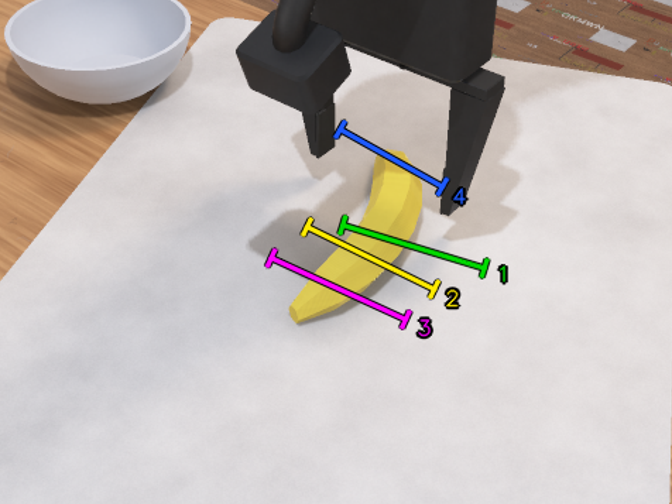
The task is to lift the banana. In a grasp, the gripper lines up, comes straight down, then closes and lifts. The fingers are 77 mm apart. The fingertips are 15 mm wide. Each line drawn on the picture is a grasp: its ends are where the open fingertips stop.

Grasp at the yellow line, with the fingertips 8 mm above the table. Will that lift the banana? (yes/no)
yes
